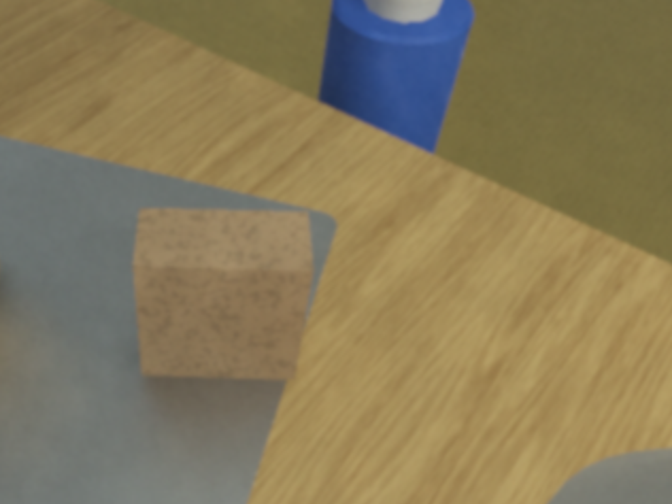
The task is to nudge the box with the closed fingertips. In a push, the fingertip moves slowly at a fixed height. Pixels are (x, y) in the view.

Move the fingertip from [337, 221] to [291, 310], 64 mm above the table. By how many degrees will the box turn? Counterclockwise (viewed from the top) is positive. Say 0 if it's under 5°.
-21
